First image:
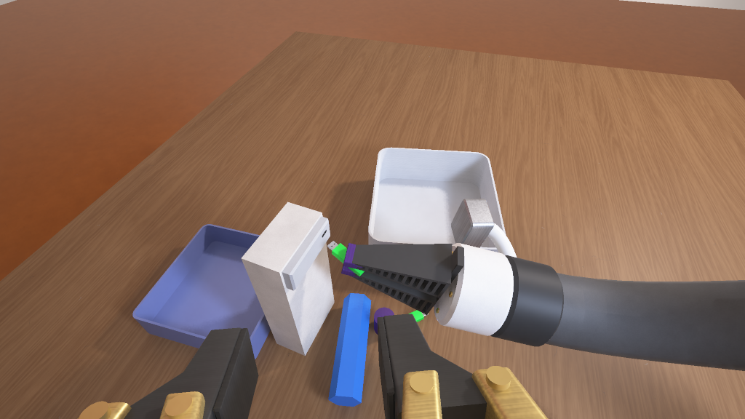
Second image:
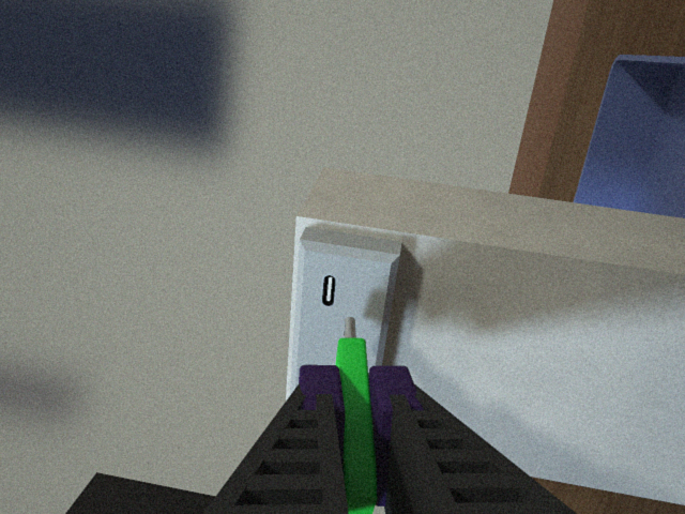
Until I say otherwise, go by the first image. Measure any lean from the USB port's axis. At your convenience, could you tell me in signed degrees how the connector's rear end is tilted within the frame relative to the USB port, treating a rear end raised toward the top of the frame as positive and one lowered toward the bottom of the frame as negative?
-20°

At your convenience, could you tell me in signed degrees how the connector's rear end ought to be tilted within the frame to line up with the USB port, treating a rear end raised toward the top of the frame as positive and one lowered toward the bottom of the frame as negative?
+20°

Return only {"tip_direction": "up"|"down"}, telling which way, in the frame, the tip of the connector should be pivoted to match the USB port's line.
{"tip_direction": "down"}

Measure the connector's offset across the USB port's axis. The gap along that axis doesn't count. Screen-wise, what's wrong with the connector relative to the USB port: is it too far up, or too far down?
It's too far down on the screen.

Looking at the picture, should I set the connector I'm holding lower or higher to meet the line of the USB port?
higher

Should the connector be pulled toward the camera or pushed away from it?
pulled

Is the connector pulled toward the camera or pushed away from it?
pushed

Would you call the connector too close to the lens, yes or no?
No
